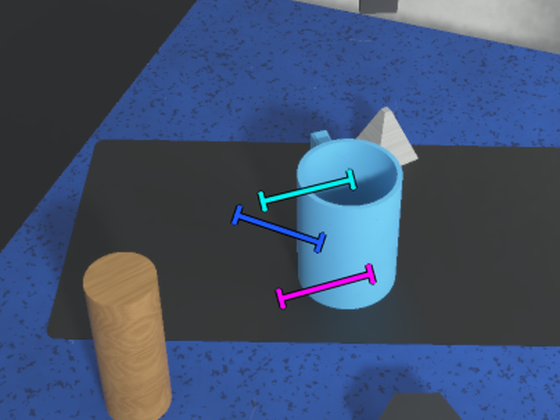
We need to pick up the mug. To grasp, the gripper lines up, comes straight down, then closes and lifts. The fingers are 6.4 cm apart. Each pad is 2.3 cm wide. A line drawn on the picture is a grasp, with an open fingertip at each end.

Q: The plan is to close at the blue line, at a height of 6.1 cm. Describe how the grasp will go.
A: A finger hits the mug on the way in.
